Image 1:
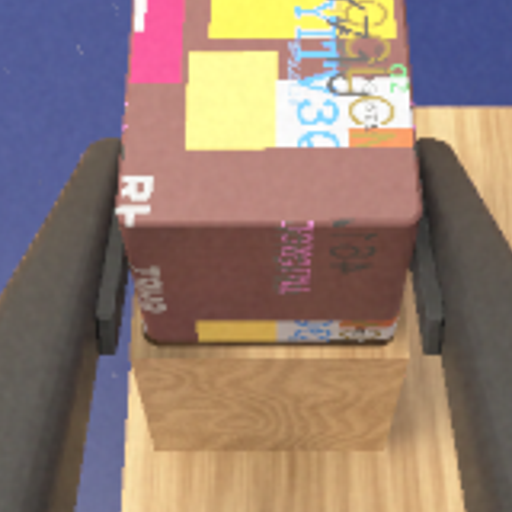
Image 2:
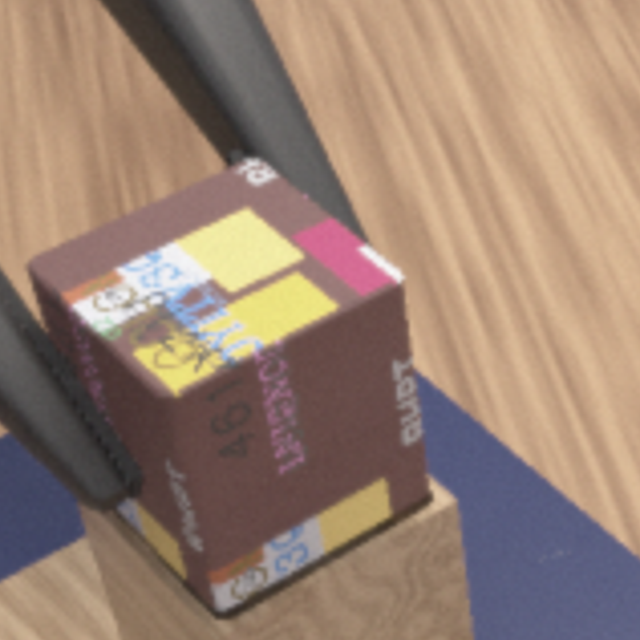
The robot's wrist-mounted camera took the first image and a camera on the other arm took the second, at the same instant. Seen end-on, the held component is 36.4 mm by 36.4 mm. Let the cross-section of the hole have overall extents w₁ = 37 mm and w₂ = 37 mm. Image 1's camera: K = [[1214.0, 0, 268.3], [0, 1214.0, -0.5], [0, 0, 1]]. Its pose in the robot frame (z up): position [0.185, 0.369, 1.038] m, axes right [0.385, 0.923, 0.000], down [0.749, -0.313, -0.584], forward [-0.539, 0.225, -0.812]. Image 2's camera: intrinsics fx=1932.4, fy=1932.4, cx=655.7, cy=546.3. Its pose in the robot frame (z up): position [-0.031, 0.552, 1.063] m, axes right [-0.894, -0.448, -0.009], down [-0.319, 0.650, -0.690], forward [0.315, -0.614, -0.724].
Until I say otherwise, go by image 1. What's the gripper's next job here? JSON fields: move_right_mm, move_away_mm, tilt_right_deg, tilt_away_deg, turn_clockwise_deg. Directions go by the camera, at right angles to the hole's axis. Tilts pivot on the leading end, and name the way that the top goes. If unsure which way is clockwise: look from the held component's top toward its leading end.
{"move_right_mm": -0.1, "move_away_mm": 0.0, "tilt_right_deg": 0, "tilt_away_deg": 0, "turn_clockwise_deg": 0}
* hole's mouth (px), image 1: (269, 228)
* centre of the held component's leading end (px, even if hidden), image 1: (270, 224)
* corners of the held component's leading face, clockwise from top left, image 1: (160, 124), (379, 123), (392, 337), (147, 338)
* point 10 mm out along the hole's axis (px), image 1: (269, 199)
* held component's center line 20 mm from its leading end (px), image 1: (269, 163)
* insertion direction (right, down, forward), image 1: [0.00, 0.58, 0.81]
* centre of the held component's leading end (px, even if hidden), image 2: (260, 484)
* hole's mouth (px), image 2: (262, 491)
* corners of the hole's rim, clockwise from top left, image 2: (85, 482), (298, 371), (441, 499), (221, 626)
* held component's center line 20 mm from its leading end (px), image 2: (237, 379)
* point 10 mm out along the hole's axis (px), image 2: (251, 440)
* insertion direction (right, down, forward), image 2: [0.01, 0.69, 0.72]
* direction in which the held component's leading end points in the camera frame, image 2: [0.01, 0.69, 0.72]
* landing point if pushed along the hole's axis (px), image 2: (261, 491)
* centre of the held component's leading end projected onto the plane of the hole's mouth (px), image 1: (270, 228)
